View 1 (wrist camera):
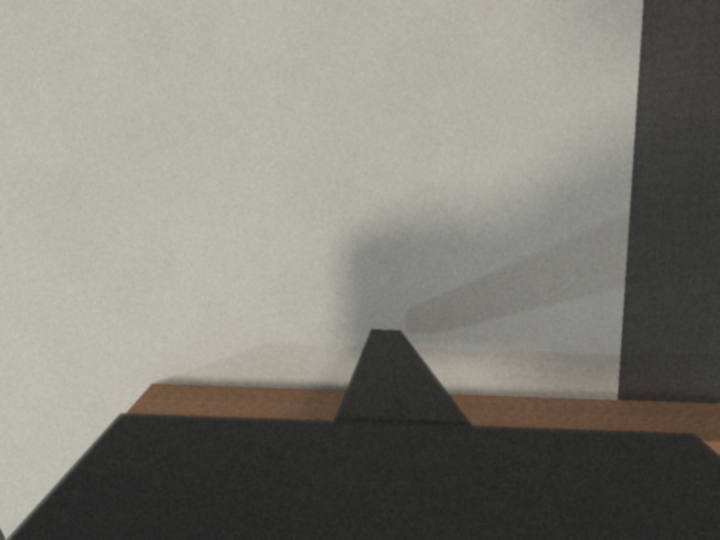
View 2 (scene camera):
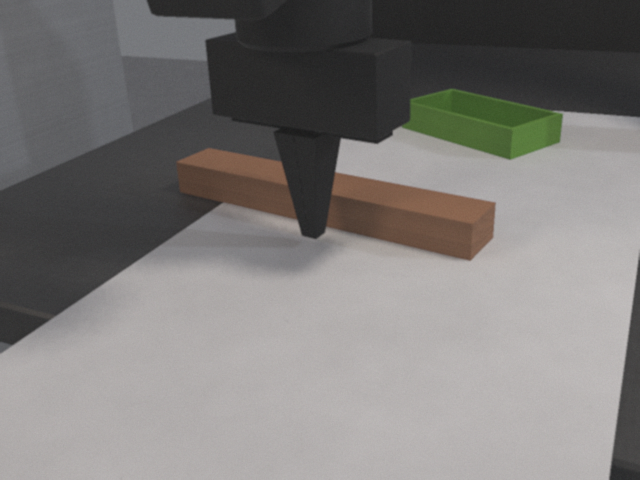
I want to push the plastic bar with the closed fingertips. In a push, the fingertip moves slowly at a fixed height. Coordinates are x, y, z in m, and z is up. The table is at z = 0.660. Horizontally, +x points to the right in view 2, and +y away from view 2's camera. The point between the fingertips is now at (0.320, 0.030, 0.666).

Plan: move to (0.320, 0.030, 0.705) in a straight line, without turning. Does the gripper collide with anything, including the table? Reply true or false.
false
